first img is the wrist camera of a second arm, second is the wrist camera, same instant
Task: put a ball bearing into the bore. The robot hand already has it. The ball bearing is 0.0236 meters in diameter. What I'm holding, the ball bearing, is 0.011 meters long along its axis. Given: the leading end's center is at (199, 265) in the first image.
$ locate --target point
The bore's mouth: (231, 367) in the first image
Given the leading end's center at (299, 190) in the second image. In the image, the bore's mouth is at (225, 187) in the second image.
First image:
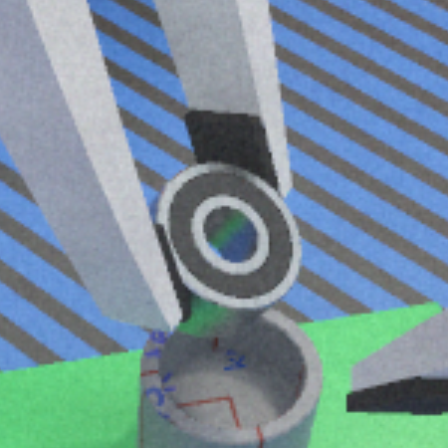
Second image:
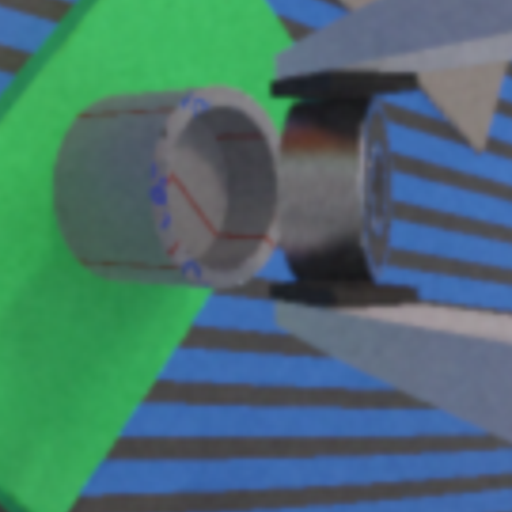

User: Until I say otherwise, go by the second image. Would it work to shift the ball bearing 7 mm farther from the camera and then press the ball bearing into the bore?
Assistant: Not yet. Tilt the ball bearing's back end 26° closer to the camera, pivoting on its leading end. Then make that move, and push it straight in.
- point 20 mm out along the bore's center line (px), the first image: (243, 285)
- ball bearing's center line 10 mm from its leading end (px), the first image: (229, 236)
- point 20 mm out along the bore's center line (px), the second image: (333, 186)
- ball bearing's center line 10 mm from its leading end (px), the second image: (374, 189)
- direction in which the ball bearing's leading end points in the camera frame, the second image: [-0.90, 0.03, 0.43]
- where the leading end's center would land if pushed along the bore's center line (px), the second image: (190, 190)
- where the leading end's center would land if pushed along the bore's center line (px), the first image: (191, 349)
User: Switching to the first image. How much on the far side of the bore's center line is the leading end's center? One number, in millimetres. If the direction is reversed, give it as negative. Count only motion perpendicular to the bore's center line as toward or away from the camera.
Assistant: 3
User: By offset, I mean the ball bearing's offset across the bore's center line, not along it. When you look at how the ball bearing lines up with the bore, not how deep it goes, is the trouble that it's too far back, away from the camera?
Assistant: Yes
